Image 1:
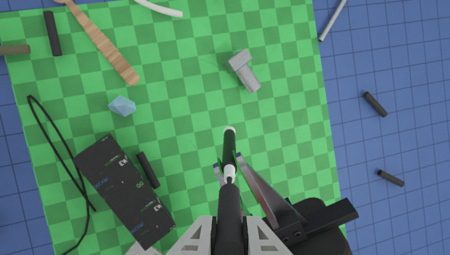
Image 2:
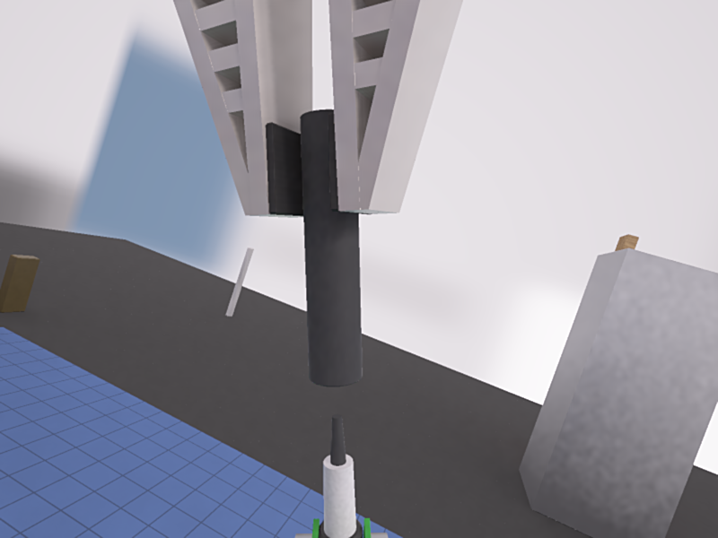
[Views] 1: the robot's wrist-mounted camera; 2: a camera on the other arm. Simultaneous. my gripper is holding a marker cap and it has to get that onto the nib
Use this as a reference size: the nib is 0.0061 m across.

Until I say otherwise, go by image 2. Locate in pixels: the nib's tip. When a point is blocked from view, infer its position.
[336, 416]

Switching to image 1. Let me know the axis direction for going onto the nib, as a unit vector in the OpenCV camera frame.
[0.01, -0.25, 0.97]

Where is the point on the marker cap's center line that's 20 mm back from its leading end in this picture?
[229, 214]

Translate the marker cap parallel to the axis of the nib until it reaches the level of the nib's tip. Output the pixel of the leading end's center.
[229, 186]

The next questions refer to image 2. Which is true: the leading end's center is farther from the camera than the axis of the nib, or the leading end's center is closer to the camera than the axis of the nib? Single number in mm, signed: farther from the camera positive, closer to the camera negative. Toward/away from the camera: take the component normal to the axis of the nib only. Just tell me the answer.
0.0

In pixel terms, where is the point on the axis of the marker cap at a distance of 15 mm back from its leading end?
[333, 295]

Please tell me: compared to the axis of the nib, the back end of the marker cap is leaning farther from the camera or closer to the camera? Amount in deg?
0 deg

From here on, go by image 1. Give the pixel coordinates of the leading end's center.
[229, 192]

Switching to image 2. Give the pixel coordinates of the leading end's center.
[335, 377]

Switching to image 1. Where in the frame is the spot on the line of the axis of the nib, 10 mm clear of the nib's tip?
[229, 195]

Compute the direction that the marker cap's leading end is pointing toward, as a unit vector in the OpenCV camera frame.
[0.01, -0.25, 0.97]

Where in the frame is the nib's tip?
[229, 186]

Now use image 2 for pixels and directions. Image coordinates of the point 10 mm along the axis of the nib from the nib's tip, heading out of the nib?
[335, 363]

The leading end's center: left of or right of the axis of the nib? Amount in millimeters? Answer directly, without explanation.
0.0 mm

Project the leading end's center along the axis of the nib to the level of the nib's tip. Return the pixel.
[336, 416]

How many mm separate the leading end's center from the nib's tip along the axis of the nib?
7.3 mm
